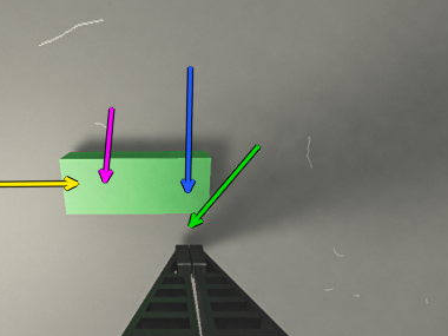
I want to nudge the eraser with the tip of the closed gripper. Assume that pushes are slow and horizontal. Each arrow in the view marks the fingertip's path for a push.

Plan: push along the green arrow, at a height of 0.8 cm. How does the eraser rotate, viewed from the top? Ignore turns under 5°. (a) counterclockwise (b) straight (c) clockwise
c
